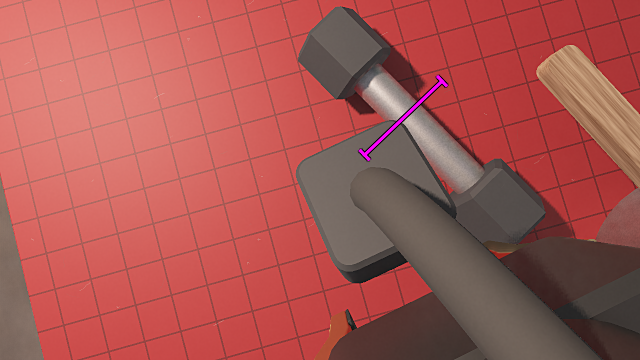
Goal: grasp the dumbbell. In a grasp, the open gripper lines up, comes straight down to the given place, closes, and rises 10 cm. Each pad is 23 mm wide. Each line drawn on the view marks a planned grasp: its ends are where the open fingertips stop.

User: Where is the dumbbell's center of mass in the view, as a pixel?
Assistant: (418, 128)

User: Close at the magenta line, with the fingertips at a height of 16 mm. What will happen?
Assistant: It's held firmly, and lifts cleanly.
